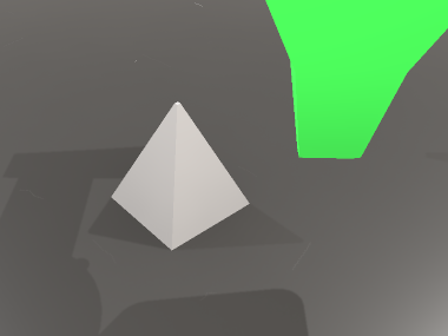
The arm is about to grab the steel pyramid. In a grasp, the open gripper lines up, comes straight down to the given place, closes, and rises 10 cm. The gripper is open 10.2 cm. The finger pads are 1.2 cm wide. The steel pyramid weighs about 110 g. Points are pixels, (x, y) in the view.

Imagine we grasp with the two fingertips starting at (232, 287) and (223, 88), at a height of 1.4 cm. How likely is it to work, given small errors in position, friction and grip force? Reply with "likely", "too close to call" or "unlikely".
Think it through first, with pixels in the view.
Way in: clear.
The fingers overlap it by 0.9 cm from their tips.
They meet a corner or a slope.
That's too steep for friction to hold.
Answer: unlikely
